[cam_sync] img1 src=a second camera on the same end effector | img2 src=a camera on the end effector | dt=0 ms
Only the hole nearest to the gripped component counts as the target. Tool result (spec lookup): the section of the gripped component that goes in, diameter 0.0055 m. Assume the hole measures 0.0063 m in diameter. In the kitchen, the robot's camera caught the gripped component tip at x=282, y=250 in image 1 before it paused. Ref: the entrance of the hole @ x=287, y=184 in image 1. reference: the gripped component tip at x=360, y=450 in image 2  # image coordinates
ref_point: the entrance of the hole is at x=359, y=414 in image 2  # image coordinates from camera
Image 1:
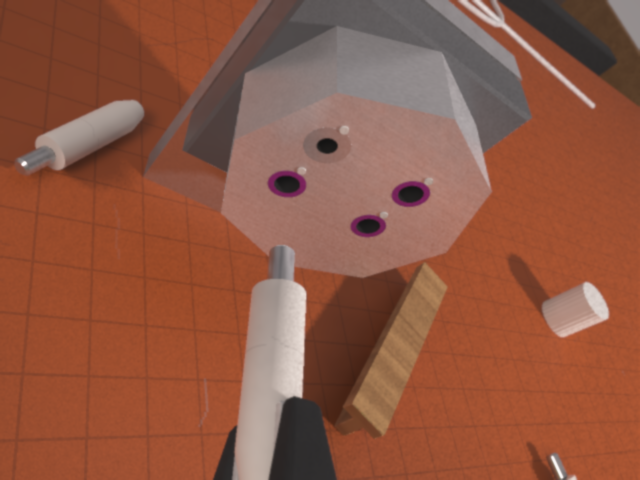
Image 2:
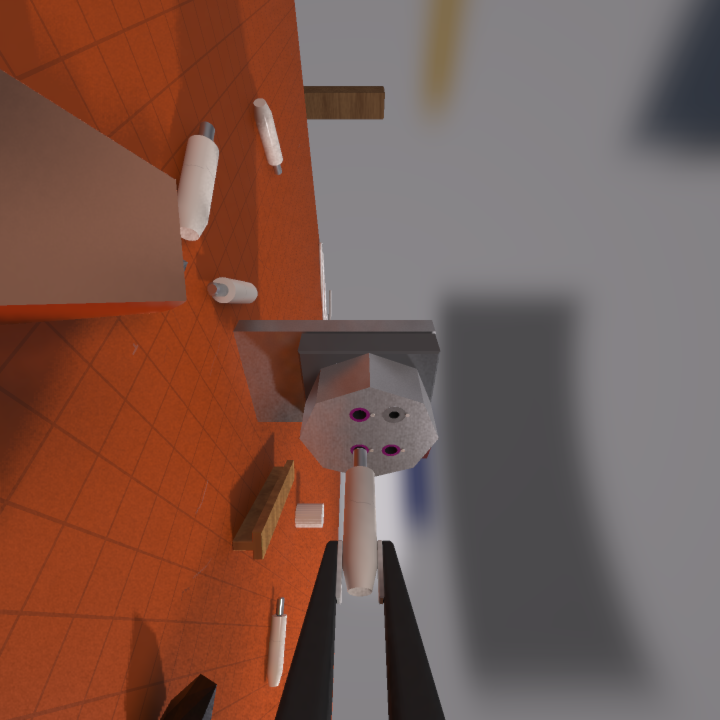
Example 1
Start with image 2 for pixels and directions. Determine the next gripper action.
It's lined up and straight, so guide it straight in.
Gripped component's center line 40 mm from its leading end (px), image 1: x=268, y=437
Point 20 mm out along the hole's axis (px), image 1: x=282, y=252
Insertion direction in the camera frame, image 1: [0.02, -0.79, 0.61]
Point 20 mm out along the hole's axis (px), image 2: x=359, y=451
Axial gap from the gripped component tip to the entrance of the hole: 19.6 mm
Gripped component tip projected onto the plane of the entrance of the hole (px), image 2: x=360, y=414
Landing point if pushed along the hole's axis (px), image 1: x=287, y=183

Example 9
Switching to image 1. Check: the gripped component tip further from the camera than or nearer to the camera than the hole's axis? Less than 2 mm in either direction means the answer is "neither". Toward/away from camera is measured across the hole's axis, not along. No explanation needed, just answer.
neither

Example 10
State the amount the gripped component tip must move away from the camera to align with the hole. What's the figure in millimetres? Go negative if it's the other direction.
0.2
